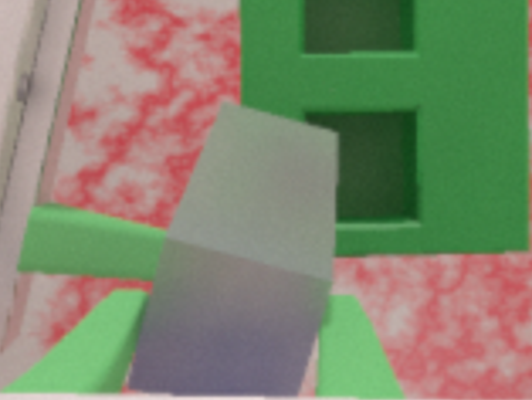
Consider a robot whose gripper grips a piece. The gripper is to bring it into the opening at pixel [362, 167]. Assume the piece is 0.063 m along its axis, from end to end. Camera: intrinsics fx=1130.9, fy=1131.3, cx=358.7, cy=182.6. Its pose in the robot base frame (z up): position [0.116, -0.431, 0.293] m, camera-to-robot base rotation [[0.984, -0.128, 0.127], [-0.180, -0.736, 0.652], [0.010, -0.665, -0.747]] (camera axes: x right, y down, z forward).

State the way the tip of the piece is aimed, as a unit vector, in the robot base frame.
[0.15, 0.85, -0.50]
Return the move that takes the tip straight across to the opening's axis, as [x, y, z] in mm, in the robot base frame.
[17.4, -1.8, -0.8]
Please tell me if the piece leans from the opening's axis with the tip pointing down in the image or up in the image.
Up
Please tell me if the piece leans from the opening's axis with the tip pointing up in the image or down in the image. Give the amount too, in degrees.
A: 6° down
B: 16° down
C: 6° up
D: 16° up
D
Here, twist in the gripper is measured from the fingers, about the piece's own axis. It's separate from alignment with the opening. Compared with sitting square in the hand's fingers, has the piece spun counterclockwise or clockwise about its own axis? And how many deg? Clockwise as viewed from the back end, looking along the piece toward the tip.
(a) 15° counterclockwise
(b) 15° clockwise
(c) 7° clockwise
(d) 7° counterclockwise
b
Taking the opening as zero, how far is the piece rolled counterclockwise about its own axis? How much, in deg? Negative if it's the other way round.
-16
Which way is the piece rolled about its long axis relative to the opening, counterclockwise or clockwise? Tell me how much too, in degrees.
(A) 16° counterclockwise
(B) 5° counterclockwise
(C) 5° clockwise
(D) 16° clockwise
D
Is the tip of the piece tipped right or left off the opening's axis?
Right
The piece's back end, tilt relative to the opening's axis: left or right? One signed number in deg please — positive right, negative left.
-4
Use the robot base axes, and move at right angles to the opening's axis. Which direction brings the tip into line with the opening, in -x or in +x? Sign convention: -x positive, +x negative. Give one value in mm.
-17
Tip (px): [265, 171]
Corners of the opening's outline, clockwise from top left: [304, 112], [417, 110], [418, 222], [306, 225]
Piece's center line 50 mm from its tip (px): [238, 290]
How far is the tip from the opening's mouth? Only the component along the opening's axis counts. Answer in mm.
Can't tell exactly from nearly end-on: probably 6 to 27 mm. A side view would settle it.
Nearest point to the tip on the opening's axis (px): [368, 169]
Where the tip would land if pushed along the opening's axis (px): [264, 169]
